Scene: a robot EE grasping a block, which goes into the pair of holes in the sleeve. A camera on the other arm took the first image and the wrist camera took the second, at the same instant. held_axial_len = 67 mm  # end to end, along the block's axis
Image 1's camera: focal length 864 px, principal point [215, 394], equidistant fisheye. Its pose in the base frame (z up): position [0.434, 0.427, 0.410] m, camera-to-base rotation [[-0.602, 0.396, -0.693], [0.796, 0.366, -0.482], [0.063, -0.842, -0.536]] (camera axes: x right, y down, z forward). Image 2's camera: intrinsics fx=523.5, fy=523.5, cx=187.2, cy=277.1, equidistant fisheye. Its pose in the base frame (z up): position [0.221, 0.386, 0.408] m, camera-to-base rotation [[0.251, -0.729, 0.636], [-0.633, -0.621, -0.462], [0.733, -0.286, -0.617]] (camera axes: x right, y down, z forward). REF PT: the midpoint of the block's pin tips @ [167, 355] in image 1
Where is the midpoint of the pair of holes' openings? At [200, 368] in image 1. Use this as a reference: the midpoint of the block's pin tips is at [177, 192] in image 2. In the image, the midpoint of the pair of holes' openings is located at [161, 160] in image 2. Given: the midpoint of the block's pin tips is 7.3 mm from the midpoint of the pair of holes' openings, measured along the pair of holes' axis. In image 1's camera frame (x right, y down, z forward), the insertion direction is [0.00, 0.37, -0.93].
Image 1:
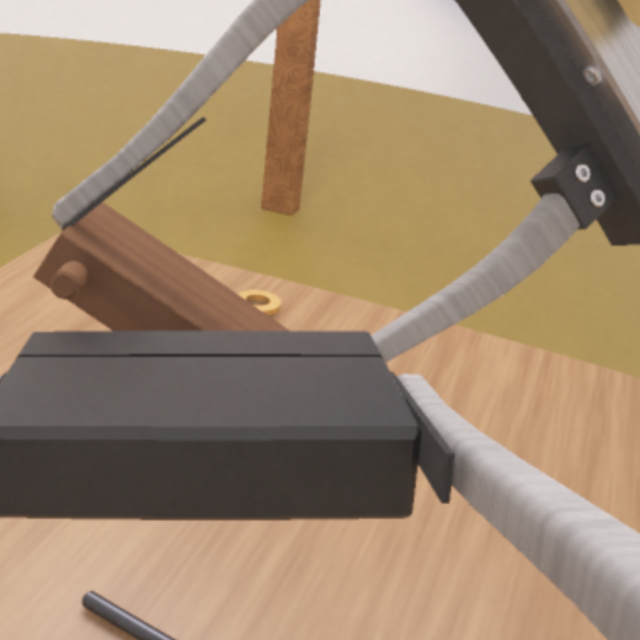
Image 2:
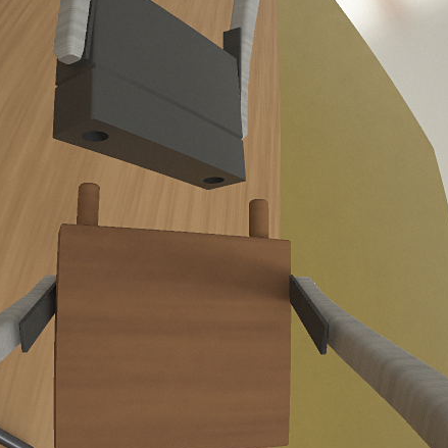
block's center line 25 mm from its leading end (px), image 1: [175, 322]
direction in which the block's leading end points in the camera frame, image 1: [-0.02, 0.33, -0.94]
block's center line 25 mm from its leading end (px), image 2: [176, 286]
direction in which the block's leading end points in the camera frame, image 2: [0.01, -0.99, 0.11]
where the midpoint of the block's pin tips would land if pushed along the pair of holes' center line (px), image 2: [176, 166]
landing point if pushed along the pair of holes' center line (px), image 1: [165, 369]

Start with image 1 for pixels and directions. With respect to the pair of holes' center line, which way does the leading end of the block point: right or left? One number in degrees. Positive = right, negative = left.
-1

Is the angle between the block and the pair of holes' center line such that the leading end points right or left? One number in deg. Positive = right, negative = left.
-1

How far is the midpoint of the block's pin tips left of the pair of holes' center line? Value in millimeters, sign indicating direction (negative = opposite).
6.3

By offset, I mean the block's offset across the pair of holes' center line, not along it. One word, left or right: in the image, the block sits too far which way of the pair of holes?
left

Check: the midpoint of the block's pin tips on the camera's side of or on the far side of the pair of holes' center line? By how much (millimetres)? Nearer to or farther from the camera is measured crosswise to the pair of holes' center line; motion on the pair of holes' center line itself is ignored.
0.8 mm to the far side

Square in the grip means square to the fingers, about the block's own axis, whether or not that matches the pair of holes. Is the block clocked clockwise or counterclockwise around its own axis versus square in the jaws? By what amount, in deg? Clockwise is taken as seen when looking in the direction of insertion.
17° clockwise

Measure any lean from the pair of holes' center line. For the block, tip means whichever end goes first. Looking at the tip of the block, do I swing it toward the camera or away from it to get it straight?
Away

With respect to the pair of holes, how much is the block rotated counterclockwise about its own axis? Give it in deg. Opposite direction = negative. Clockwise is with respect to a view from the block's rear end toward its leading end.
35
